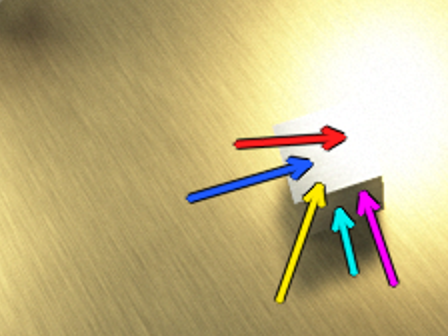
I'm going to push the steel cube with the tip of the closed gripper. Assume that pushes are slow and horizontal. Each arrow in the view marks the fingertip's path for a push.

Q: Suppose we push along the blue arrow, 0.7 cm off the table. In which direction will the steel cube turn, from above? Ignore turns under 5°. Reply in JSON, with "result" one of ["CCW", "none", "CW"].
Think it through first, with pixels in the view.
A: The push goes from (190, 198) to (307, 163).
In the view, it goes mostly right.
The center of mass is at (330, 169). Projected to the push's height, it's at (331, 177).
The push's line passes above the center of mass.
Pushing right, above the center of mass, turns it clockwise.
Answer: {"result": "CW"}
